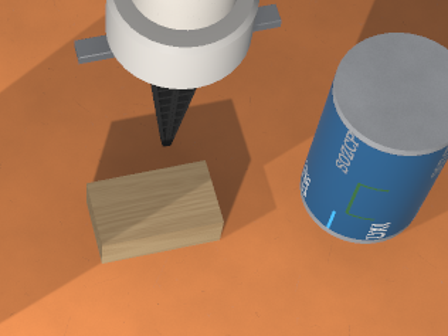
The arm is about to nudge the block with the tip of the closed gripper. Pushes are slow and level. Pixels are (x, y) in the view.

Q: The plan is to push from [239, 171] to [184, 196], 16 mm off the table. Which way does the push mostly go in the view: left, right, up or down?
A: left

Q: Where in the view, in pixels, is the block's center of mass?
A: [153, 211]

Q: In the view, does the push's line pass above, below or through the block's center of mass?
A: Through it

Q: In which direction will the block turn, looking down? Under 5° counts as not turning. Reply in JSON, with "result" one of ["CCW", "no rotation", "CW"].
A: {"result": "no rotation"}
